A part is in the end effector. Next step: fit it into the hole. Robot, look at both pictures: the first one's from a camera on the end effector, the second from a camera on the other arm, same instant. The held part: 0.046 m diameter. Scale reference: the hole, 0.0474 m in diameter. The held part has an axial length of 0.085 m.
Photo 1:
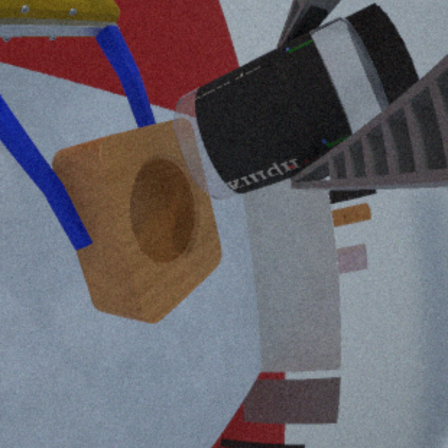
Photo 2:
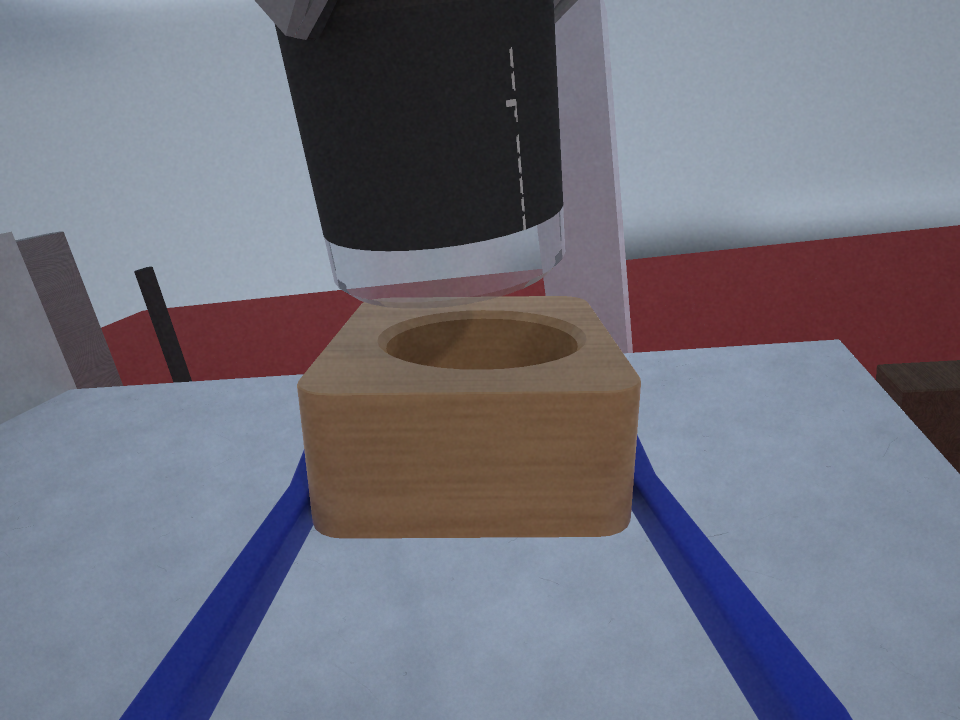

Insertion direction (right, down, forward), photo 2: [0.01, 0.95, 0.32]
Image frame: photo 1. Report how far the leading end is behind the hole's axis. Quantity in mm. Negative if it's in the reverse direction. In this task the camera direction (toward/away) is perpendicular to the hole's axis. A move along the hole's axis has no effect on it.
+1.3
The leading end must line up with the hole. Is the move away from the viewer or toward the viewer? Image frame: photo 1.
Toward
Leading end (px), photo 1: (203, 147)
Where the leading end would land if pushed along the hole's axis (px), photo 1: (164, 155)
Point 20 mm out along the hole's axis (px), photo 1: (208, 206)
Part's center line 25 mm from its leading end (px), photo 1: (257, 125)
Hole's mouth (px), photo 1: (169, 210)
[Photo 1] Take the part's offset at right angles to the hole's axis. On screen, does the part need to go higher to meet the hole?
No
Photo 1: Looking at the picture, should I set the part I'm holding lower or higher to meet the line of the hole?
lower
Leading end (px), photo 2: (450, 267)
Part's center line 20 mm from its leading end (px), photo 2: (436, 165)
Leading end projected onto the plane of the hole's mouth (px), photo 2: (453, 366)
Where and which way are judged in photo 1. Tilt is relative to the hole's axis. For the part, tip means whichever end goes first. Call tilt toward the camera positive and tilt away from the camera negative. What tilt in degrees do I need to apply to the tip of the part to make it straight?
-4°
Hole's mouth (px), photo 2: (481, 335)
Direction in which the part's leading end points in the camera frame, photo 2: [0.11, 0.88, 0.45]
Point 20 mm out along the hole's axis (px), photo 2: (480, 254)
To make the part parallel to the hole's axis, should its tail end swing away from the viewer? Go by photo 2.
Yes
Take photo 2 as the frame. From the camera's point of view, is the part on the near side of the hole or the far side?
The near side.
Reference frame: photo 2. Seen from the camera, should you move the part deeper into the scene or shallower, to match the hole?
Deeper
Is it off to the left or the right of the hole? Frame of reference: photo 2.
left
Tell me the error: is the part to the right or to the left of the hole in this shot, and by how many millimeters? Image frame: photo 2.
To the left, 6.7 millimeters
